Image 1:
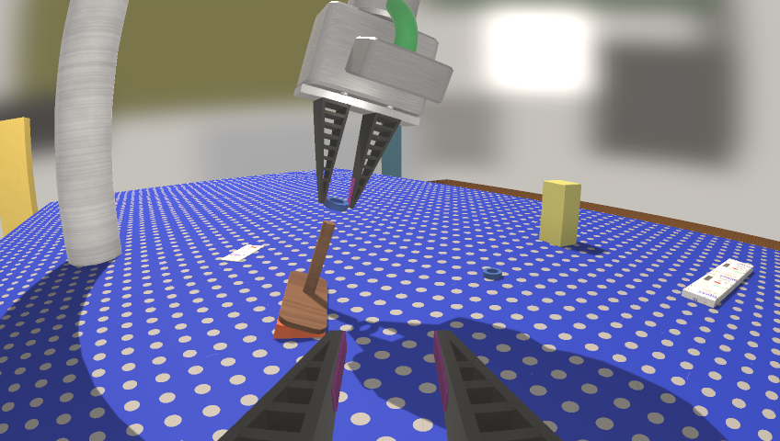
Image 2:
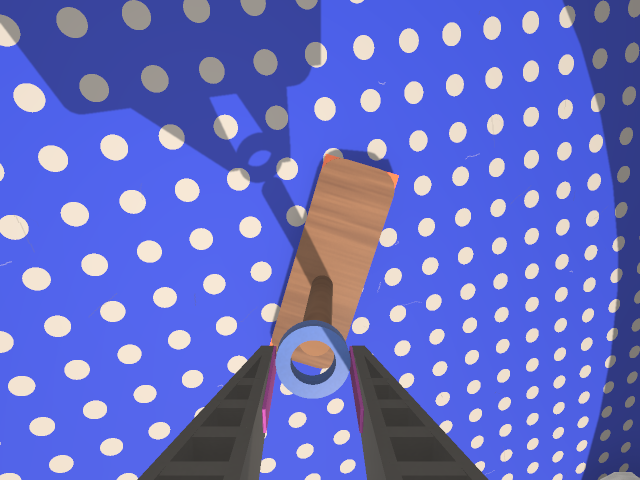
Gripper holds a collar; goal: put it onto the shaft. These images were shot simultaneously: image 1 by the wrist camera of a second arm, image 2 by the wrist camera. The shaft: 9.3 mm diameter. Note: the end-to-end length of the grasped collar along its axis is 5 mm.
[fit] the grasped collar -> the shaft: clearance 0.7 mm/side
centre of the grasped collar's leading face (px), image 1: [335, 207]
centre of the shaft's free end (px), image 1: [329, 222]
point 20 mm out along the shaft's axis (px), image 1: [337, 196]
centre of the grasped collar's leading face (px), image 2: [312, 354]
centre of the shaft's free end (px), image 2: [315, 340]
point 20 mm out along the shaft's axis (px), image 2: [310, 378]
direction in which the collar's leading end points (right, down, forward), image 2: [-0.03, -0.08, 1.00]
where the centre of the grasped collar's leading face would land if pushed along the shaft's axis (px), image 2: [315, 334]
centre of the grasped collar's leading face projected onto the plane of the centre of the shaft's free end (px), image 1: [330, 223]
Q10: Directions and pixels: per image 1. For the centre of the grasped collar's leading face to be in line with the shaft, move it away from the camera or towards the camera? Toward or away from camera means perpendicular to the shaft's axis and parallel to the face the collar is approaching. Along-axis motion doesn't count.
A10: away
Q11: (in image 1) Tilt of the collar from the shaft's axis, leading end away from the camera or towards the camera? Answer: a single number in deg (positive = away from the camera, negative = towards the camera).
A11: 6
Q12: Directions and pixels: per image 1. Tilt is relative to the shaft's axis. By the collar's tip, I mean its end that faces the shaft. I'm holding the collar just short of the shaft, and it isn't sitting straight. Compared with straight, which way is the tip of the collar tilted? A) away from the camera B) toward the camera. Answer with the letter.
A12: A
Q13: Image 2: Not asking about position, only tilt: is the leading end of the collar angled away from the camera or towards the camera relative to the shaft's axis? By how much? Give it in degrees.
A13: away, 5 deg
